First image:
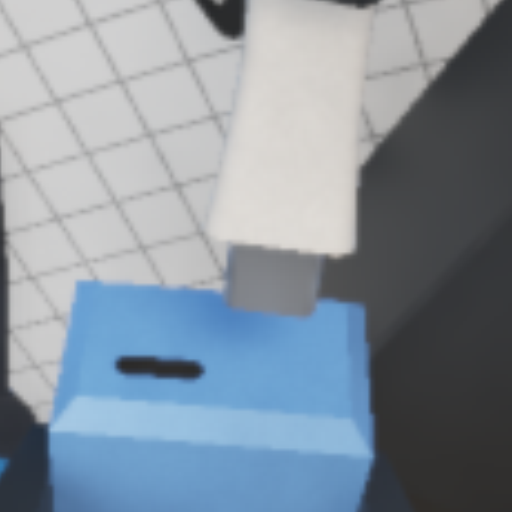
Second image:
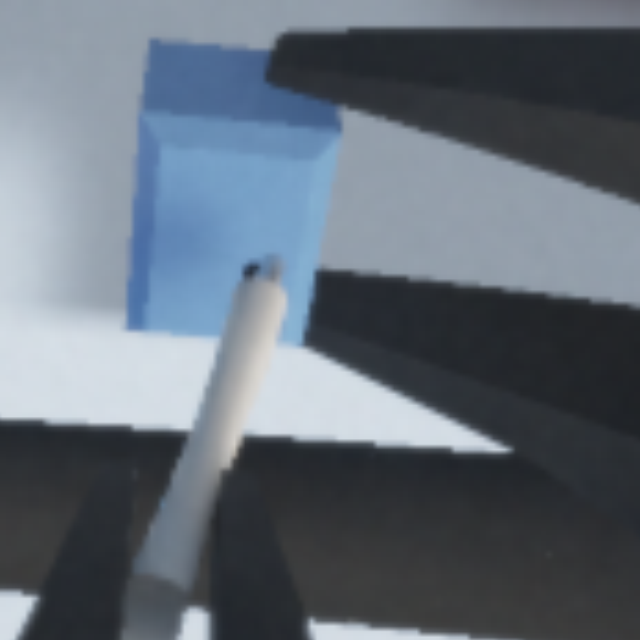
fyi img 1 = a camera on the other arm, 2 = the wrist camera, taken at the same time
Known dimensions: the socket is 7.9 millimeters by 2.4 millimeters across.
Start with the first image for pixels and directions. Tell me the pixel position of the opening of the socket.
[159, 367]

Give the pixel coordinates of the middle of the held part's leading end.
[268, 306]

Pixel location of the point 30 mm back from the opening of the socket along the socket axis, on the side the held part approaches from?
[177, 69]

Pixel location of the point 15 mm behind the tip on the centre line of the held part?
[293, 136]

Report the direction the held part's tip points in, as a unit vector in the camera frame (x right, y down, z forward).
[-0.10, 0.75, 0.65]

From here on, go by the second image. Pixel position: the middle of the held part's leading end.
[267, 283]

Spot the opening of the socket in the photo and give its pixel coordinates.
[252, 291]

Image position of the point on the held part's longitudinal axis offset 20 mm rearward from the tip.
[216, 431]

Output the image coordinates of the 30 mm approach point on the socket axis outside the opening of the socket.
[247, 519]

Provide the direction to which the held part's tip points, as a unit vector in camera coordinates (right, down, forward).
[0.26, -0.74, 0.62]

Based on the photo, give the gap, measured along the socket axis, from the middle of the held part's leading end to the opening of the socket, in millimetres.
8.9

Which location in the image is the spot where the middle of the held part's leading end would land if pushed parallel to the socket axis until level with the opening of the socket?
[268, 225]

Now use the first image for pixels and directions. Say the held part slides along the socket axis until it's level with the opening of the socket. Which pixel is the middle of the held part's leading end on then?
[257, 380]

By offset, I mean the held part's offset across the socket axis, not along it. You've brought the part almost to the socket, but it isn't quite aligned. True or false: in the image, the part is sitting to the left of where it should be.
False

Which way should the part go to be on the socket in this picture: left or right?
left

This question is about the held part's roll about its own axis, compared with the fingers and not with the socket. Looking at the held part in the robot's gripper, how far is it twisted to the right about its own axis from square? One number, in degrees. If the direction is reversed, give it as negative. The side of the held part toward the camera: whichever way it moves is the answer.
-4

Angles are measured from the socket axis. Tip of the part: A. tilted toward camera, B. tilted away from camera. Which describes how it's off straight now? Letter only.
A

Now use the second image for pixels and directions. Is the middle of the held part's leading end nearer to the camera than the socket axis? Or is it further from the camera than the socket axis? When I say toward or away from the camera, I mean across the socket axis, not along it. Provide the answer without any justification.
Nearer

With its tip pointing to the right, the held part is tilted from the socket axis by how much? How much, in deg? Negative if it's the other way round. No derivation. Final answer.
12

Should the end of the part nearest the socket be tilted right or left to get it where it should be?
left
